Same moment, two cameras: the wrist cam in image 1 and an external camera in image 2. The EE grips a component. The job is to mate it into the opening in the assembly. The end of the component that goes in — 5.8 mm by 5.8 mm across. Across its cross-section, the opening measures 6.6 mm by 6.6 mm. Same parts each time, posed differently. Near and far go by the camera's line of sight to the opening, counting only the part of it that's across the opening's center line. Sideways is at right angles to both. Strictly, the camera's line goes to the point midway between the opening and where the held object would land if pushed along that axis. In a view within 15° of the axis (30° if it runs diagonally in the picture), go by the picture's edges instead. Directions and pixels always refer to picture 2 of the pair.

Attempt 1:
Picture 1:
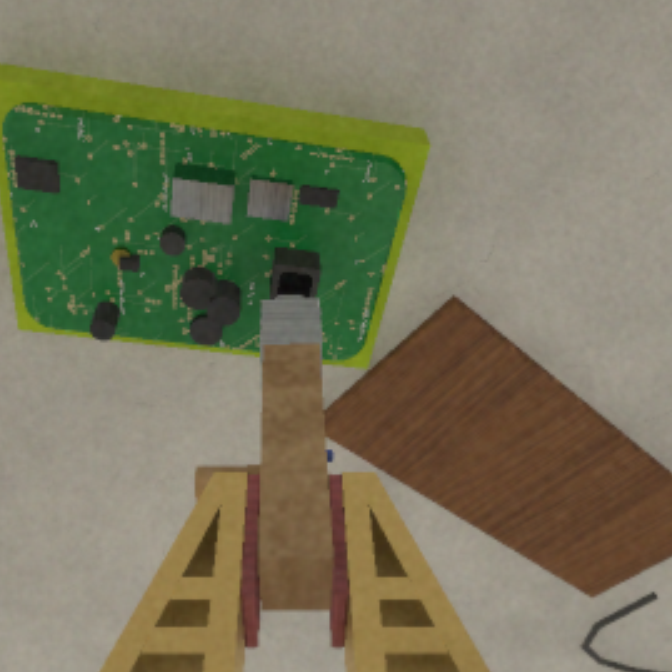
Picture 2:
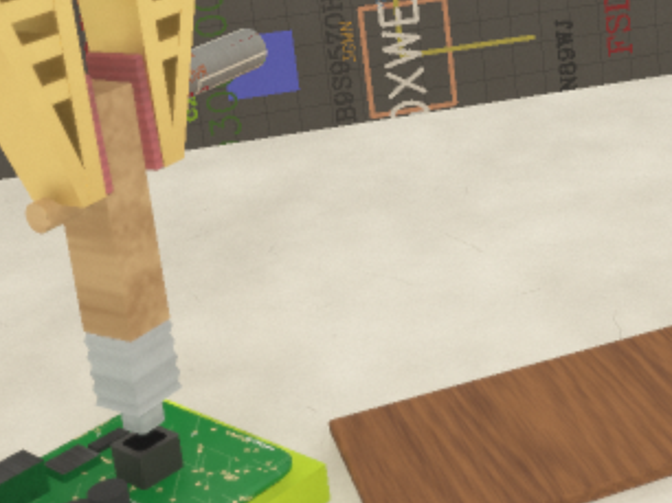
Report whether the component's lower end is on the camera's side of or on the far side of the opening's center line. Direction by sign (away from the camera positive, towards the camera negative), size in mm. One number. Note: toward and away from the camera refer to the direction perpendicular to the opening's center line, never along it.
-2.0
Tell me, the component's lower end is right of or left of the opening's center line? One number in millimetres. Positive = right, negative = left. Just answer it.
+0.4
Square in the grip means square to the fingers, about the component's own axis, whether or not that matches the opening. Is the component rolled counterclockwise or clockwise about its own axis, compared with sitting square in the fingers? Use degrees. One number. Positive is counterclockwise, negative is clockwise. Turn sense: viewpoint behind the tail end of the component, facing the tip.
0
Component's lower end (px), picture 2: (144, 424)
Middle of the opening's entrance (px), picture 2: (144, 439)
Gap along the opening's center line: 4.1 mm

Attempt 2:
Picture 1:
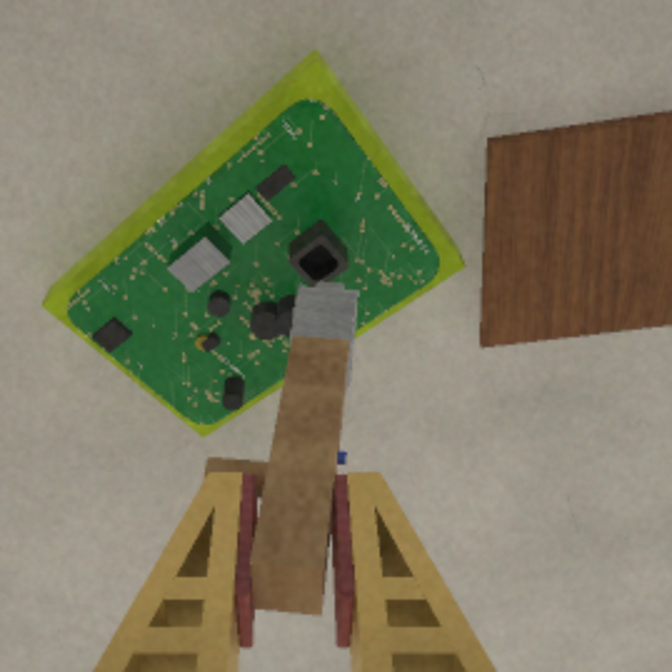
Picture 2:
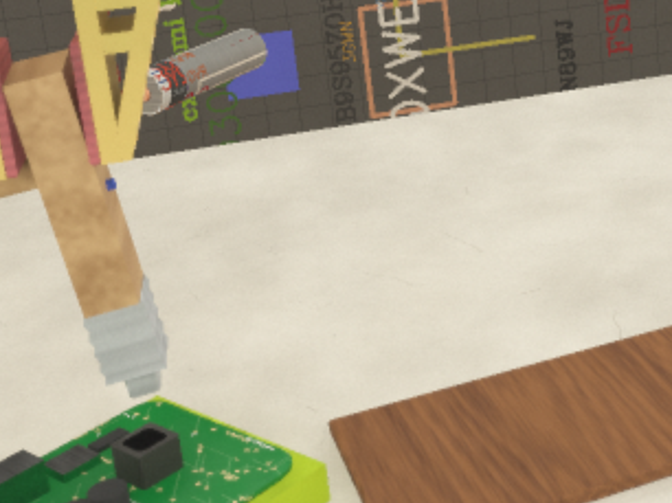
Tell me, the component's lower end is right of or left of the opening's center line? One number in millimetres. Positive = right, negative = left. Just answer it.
+1.8
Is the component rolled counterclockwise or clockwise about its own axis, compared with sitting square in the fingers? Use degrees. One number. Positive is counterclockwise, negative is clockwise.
0
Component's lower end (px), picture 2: (146, 386)
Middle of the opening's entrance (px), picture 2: (144, 439)
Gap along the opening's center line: 10.8 mm

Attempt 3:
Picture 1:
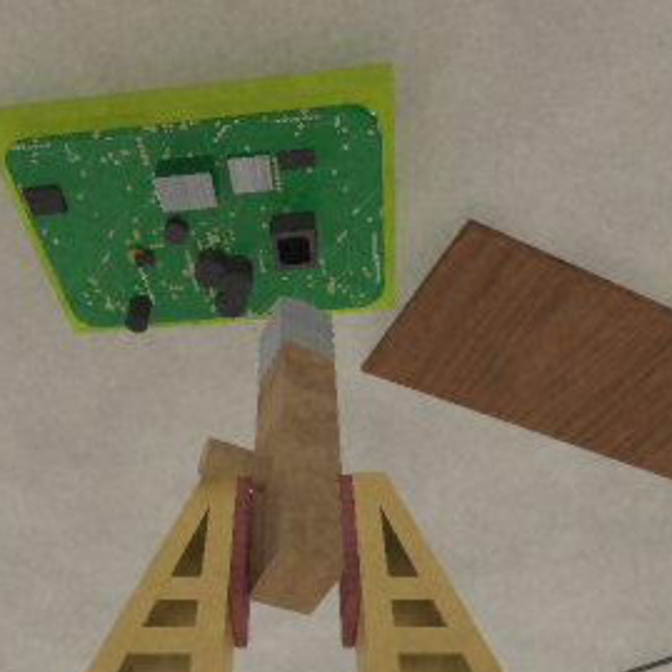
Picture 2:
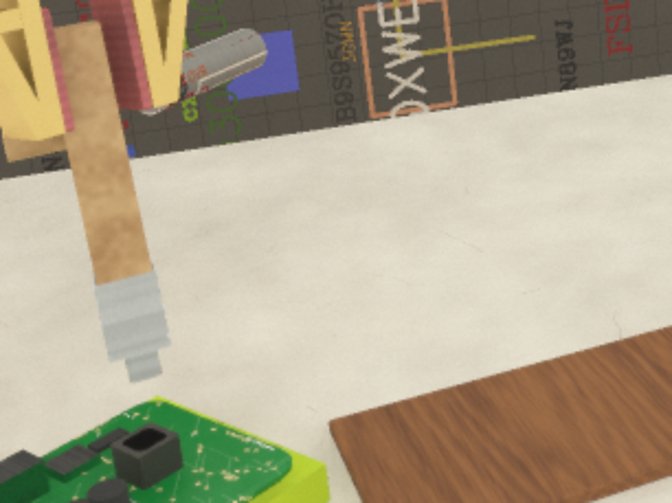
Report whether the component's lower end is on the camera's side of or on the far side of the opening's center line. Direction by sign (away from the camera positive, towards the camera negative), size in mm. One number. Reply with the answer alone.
-3.2
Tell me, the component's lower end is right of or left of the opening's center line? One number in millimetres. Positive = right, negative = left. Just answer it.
+2.0
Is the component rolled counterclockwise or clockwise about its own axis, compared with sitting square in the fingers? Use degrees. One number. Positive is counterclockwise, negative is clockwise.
-23
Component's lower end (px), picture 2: (145, 375)
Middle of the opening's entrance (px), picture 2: (144, 439)
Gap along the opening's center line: 14.4 mm

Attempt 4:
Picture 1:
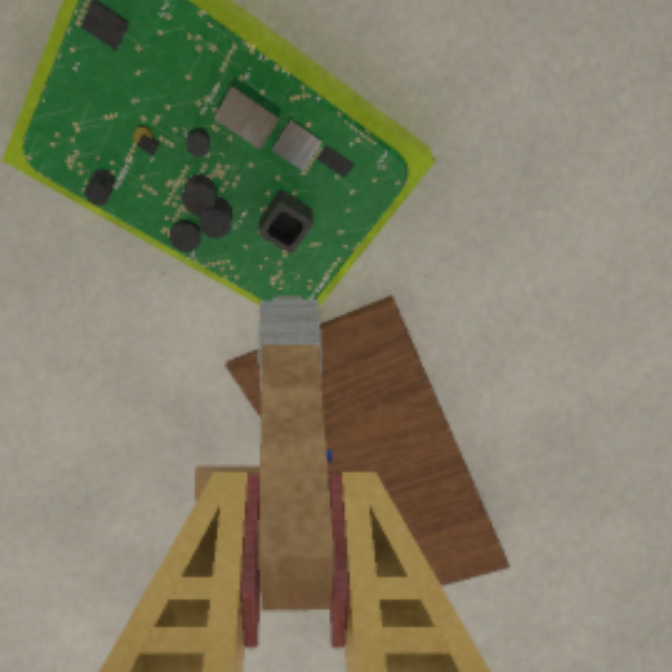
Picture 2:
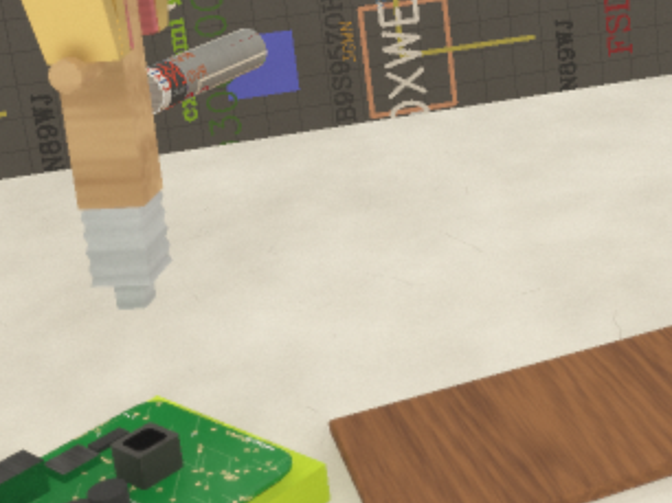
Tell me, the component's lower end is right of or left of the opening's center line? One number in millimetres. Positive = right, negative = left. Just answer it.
+2.7
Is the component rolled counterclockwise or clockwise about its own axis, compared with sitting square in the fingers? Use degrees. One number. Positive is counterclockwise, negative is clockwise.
0
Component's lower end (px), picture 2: (137, 302)
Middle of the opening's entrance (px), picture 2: (144, 439)
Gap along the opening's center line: 27.7 mm

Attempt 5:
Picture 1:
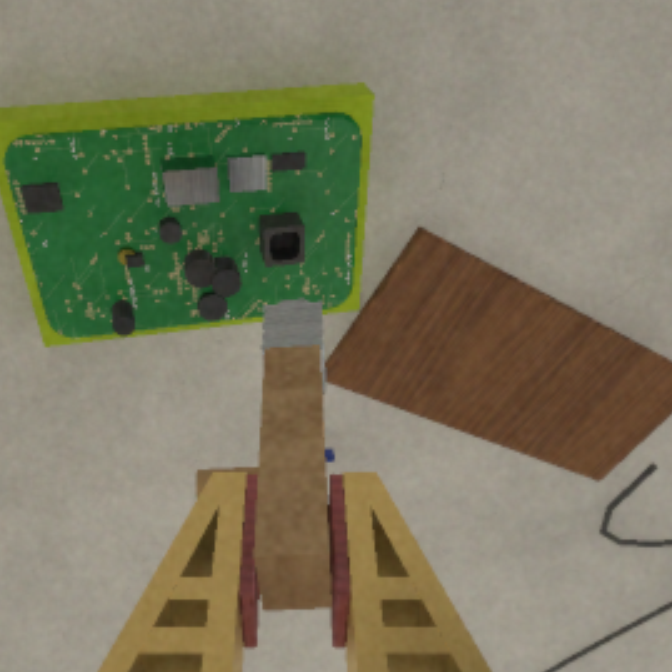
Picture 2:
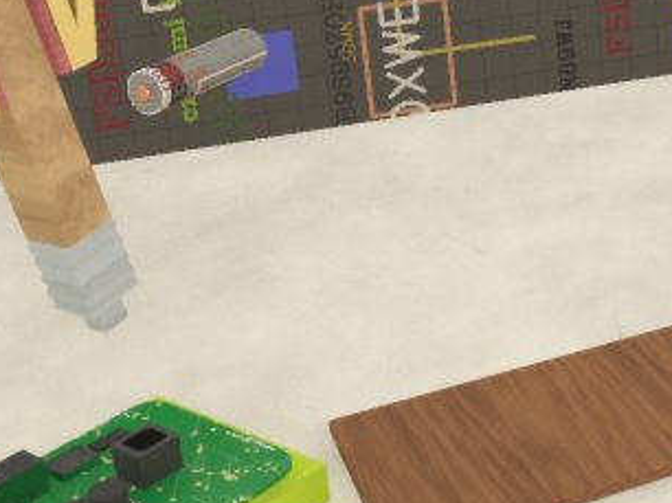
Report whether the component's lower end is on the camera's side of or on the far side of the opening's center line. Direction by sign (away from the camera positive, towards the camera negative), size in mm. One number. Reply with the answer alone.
-1.9
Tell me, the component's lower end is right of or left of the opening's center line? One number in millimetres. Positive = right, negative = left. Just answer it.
-2.6
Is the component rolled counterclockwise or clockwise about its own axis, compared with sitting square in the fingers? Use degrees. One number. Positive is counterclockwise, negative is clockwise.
+4
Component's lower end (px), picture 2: (108, 321)
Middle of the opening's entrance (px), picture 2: (144, 439)
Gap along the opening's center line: 25.9 mm
